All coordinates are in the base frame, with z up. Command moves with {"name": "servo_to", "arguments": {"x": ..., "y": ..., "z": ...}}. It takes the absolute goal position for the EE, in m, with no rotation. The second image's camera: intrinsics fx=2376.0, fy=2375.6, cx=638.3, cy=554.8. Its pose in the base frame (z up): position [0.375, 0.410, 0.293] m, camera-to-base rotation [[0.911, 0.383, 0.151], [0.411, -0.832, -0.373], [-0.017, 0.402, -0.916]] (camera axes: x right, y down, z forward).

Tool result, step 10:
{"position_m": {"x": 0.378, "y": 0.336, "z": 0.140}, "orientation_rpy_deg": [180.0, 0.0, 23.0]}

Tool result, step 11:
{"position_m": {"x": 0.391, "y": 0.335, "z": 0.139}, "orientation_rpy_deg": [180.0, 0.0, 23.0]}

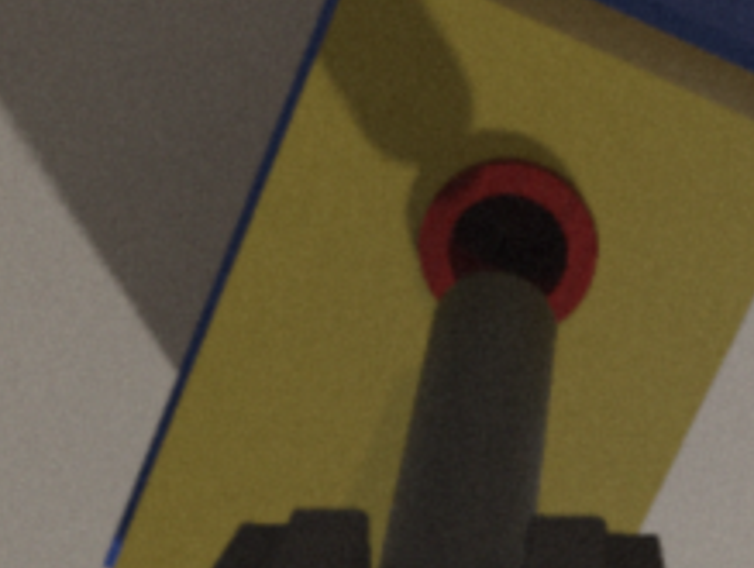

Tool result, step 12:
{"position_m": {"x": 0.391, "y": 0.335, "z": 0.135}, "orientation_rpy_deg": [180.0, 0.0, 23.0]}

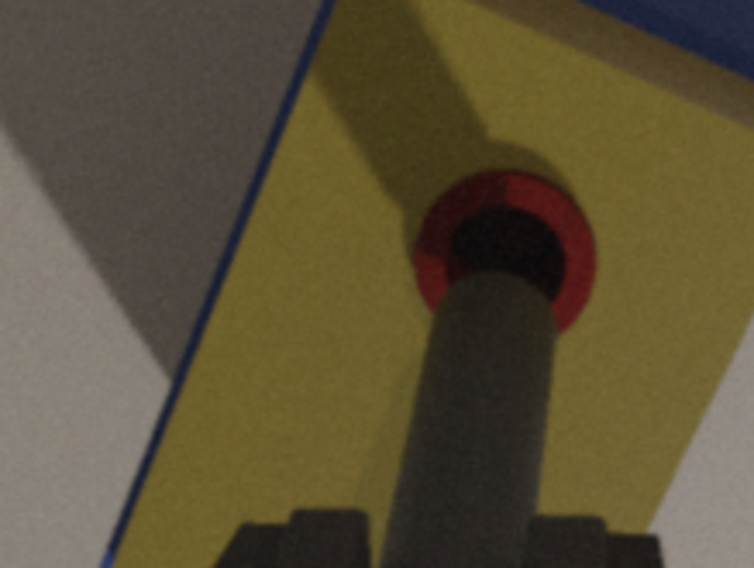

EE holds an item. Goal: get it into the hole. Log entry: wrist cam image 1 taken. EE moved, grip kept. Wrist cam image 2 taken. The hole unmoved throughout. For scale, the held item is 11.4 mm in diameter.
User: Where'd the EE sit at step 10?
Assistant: {"x": 0.378, "y": 0.336, "z": 0.140}

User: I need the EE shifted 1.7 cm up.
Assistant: {"name": "servo_to", "arguments": {"x": 0.391, "y": 0.335, "z": 0.152}}

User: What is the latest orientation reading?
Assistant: [180.0, 0.0, 23.0]
